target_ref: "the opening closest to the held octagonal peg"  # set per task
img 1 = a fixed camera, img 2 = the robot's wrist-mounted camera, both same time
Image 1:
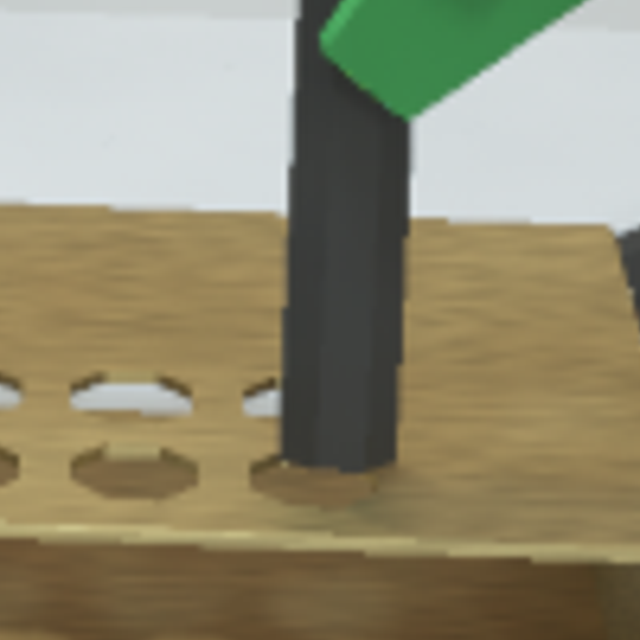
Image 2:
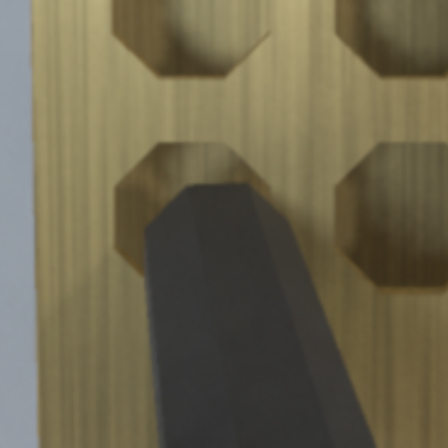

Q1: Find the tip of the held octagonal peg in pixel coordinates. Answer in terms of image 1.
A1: x=336, y=454

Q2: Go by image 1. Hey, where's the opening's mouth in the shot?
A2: x=312, y=478

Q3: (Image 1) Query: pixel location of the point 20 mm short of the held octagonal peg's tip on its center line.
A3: x=343, y=303

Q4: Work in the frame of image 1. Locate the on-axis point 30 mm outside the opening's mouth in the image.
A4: x=327, y=263

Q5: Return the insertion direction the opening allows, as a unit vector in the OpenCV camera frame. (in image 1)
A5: [-0.03, 0.93, 0.38]

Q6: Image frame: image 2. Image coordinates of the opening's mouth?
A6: x=192, y=218

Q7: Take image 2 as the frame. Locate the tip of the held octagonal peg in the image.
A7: x=217, y=254

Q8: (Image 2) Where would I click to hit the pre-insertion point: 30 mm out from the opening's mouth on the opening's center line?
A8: x=164, y=331

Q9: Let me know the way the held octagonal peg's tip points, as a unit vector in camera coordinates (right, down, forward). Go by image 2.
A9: [-0.14, -0.08, 0.99]

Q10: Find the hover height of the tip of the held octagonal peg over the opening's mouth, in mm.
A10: 2.3

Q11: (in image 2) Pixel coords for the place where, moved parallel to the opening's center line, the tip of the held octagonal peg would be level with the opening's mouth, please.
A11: x=219, y=246

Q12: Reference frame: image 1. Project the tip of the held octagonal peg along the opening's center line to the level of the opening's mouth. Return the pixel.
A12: x=335, y=470

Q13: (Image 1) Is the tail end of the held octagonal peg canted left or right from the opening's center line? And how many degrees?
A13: 1 degree left

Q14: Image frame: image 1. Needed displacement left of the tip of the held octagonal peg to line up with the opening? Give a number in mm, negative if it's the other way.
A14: 2.8

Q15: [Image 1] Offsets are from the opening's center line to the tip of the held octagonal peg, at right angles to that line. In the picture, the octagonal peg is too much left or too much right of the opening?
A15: Too much right

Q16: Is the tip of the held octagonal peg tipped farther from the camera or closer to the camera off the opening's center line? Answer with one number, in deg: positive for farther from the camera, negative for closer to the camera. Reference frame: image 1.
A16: -8

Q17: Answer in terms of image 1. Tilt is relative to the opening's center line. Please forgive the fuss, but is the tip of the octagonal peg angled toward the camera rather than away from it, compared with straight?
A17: Yes

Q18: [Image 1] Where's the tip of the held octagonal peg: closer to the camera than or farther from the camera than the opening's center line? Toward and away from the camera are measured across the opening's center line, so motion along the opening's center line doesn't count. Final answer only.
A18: farther

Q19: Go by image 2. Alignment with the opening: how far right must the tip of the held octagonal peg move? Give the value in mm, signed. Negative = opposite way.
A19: -3.3

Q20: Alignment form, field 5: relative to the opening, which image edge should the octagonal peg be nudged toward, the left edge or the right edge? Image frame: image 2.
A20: Left edge
